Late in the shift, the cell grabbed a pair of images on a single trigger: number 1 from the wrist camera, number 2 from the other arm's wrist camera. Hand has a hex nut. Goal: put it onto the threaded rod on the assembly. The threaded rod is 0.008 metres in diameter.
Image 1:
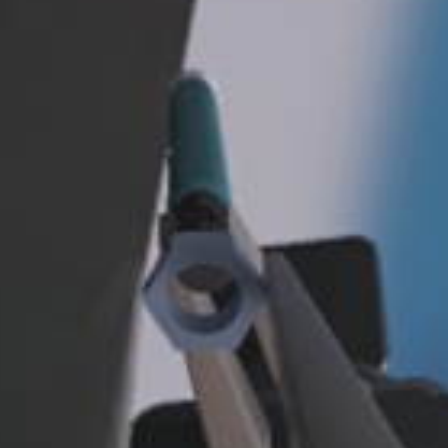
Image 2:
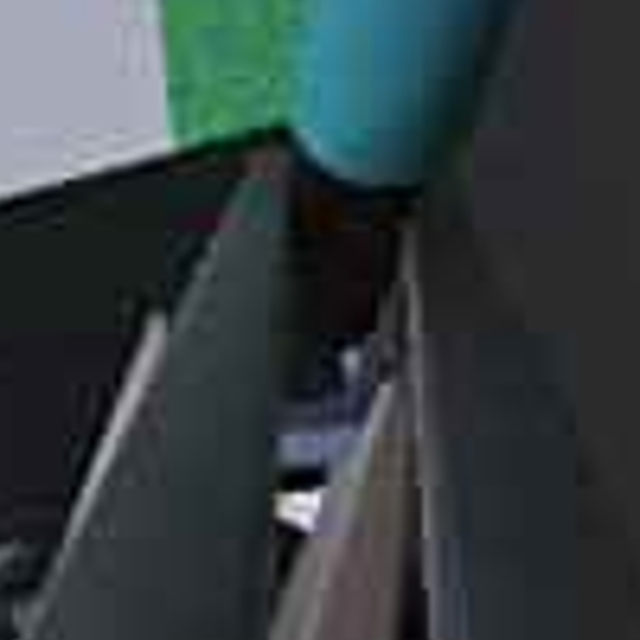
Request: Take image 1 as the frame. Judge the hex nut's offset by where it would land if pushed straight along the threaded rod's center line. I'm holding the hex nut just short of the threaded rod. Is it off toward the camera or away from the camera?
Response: It's off toward the camera.
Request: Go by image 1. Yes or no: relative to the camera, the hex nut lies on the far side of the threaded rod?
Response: No
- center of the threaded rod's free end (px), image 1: (202, 267)
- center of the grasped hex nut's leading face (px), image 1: (203, 281)
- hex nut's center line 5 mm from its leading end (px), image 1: (204, 294)
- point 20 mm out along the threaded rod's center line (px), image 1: (205, 319)
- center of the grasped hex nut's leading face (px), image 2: (297, 345)
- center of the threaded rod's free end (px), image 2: (323, 302)
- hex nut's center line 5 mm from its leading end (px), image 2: (290, 371)
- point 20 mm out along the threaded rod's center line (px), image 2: (291, 413)
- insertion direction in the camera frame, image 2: [0.12, -0.43, -0.90]
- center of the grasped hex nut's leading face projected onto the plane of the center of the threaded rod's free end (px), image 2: (318, 265)
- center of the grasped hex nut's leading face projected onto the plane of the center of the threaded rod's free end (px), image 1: (201, 248)
